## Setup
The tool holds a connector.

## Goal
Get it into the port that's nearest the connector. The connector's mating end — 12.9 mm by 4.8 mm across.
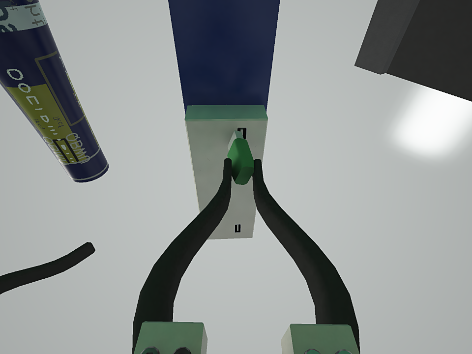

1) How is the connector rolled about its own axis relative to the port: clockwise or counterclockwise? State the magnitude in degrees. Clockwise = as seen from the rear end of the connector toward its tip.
clockwise, 20°
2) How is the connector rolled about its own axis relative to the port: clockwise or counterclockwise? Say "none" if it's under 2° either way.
clockwise
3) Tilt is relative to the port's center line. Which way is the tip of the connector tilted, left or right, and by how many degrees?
Left, 7 degrees
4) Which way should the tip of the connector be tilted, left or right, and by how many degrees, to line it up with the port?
Right, 7 degrees
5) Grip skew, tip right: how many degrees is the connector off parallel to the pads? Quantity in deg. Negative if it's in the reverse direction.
-11
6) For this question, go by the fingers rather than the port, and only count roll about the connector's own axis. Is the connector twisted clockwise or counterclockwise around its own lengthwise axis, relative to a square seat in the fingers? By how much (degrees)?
clockwise, 20°
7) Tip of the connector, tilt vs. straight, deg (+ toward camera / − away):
4°
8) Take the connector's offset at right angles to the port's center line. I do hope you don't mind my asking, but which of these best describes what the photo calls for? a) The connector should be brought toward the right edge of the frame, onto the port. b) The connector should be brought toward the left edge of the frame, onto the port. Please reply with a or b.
a
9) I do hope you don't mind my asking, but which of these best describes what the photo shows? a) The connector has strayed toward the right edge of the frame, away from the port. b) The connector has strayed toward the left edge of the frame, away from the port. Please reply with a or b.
b
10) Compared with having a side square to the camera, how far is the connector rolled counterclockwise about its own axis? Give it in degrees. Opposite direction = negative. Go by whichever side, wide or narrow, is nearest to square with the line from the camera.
-34
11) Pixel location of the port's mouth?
[241, 137]
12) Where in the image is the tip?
[234, 139]
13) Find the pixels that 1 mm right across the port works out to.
1.6
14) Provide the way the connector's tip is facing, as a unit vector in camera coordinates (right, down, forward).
[-0.17, -0.72, 0.67]
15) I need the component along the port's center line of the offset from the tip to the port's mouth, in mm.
2.3 mm
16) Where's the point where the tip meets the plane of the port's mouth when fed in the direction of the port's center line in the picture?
[234, 137]
